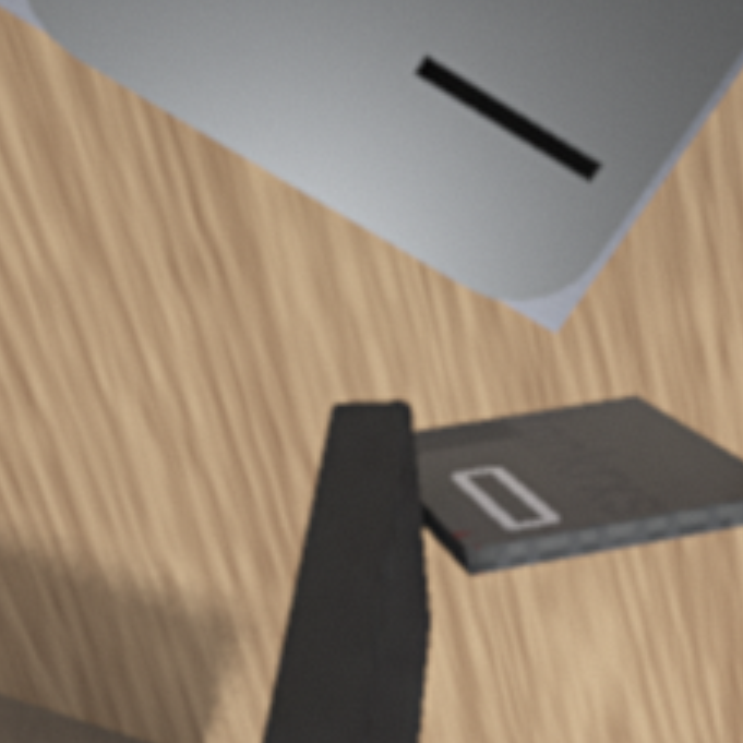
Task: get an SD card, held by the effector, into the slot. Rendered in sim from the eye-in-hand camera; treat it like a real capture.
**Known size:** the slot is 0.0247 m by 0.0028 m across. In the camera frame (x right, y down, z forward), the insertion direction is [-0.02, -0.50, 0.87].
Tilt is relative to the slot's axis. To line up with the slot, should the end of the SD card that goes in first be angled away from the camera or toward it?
toward

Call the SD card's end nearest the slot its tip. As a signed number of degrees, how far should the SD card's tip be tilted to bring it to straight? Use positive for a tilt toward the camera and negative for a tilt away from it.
+13.9°
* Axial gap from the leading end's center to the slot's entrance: 80 mm
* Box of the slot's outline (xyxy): [413, 53, 603, 183]

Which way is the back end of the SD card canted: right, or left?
It's canted right.

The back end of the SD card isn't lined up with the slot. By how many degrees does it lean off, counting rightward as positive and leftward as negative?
+17.0°

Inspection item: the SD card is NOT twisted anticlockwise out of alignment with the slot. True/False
False

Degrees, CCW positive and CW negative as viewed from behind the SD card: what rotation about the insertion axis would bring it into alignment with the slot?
-35.5°
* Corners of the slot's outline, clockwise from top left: (425, 53), (603, 164), (590, 183), (413, 74)
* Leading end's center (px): (501, 428)
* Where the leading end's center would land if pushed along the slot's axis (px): (508, 119)
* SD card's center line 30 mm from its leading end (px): (625, 525)
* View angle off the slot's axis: 18.5°
